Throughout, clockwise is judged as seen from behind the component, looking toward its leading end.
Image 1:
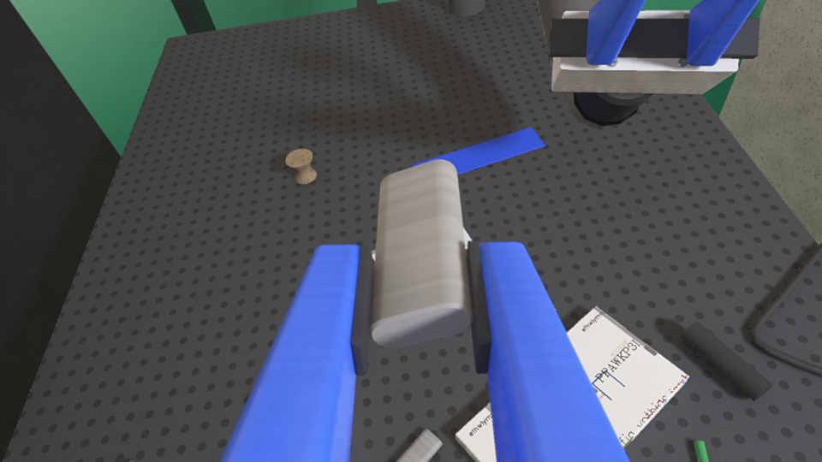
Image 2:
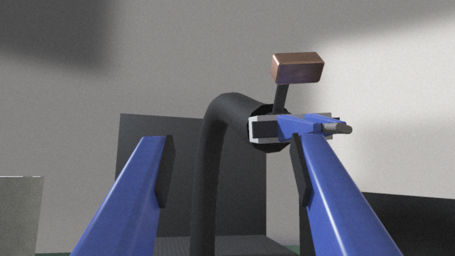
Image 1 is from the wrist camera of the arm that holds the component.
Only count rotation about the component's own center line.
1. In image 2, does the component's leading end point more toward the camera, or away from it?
Toward
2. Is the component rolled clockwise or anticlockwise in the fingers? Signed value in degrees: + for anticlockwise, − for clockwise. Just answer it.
20.2
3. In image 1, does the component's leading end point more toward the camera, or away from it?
Away
